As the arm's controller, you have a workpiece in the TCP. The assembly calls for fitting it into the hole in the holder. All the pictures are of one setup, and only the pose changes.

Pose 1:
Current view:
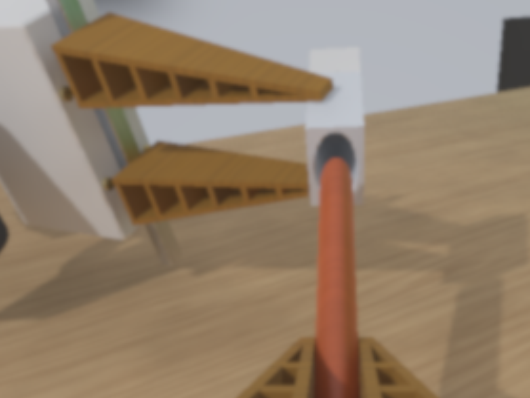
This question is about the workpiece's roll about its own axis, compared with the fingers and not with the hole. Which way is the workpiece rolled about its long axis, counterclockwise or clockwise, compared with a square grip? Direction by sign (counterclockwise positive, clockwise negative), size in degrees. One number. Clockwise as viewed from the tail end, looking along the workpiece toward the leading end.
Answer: 0
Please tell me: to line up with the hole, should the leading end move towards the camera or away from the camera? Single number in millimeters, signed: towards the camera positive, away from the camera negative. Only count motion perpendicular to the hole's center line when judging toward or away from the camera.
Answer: +2.0
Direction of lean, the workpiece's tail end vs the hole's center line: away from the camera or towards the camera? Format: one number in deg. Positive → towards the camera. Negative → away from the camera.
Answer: 0
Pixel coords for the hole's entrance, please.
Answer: (335, 168)

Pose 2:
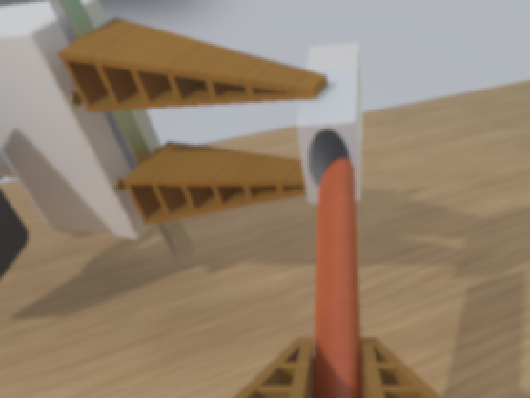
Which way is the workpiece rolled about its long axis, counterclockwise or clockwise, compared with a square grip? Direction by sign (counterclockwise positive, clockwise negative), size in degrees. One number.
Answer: -16
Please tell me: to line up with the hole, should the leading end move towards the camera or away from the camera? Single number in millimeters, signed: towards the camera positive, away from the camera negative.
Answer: +2.1
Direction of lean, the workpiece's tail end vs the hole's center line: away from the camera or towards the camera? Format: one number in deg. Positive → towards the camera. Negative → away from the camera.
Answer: +1
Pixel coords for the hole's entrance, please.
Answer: (330, 164)

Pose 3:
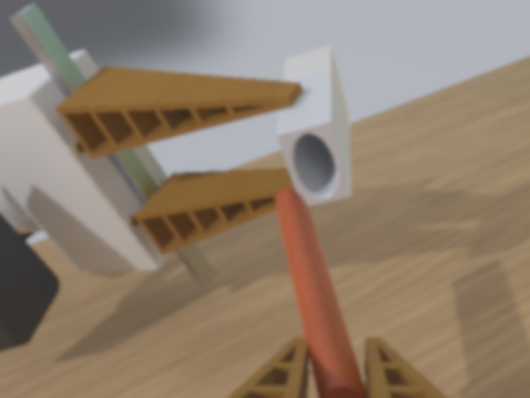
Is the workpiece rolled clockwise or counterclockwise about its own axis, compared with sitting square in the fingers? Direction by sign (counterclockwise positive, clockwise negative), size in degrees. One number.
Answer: +17
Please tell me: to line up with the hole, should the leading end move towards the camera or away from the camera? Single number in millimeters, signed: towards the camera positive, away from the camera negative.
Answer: +8.3
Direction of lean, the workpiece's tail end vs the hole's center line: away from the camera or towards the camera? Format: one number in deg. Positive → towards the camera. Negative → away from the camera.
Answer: +9
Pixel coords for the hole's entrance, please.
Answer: (315, 167)

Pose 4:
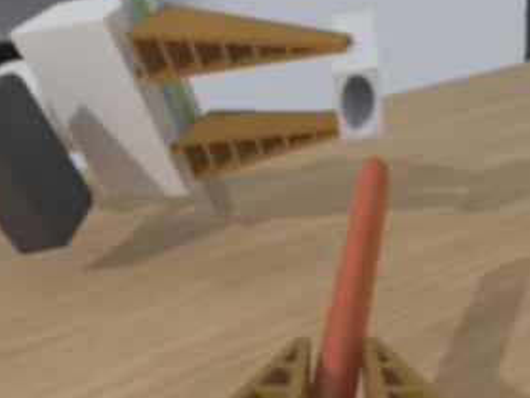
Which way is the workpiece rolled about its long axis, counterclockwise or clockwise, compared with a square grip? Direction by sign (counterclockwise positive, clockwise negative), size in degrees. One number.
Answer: 0
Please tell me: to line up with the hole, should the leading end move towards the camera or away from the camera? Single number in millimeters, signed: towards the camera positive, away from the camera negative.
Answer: -6.7
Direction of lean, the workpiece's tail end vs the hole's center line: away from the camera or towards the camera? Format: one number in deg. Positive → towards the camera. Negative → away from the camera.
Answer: 0
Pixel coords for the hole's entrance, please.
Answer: (358, 105)

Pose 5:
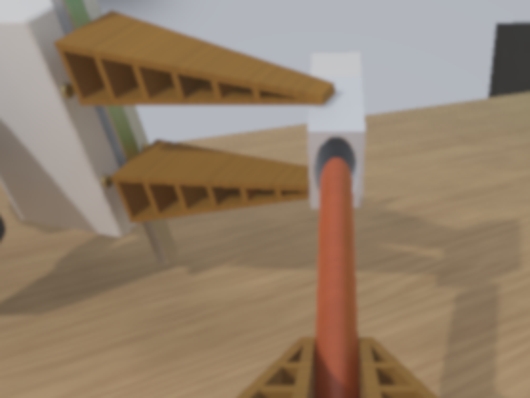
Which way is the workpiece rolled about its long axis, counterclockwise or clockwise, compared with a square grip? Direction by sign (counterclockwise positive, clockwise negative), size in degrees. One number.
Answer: 0
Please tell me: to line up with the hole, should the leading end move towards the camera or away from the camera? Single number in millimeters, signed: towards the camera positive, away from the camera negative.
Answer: 0.0
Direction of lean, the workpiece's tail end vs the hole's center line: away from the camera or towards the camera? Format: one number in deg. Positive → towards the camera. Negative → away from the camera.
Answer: 0
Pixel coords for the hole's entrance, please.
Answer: (336, 171)

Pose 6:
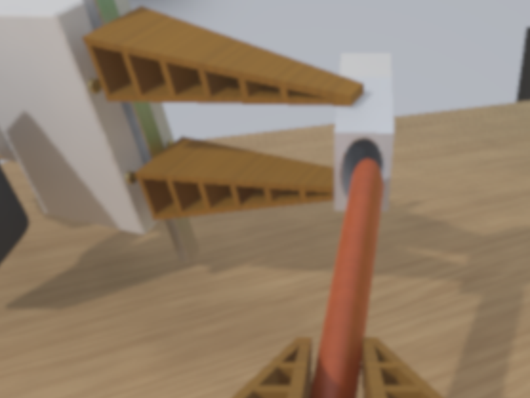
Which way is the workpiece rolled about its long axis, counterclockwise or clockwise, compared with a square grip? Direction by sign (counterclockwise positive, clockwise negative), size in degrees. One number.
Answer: 0
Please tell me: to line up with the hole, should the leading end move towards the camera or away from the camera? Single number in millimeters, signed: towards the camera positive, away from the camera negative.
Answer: +1.7
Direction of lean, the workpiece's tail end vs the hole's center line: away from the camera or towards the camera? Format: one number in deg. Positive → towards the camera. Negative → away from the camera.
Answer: 0
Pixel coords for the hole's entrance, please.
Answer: (362, 173)

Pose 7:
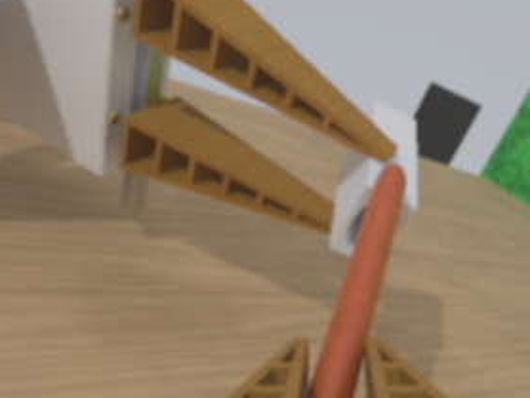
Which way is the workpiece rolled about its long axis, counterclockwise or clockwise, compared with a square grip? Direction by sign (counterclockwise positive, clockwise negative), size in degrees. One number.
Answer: -10
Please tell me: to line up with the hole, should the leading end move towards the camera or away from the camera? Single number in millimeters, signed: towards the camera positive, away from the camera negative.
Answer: -13.6
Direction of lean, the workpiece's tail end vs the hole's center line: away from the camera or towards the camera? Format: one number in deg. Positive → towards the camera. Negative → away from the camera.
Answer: 0
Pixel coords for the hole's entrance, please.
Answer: (371, 228)

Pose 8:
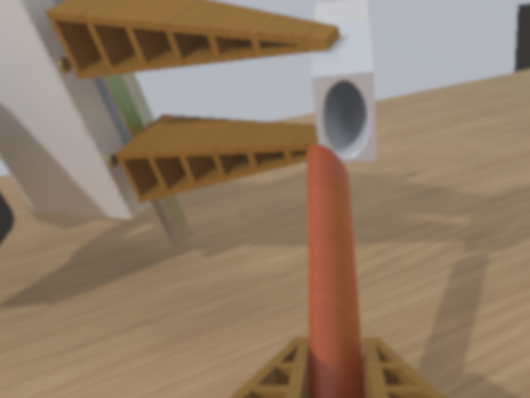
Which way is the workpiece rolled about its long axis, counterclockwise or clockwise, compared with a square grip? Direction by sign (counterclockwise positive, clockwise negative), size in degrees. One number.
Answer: +26
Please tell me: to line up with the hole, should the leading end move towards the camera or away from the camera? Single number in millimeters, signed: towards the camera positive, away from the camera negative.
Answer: +10.9
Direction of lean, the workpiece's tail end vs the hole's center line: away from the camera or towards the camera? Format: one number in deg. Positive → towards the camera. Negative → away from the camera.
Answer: -5
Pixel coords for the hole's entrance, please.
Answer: (345, 120)
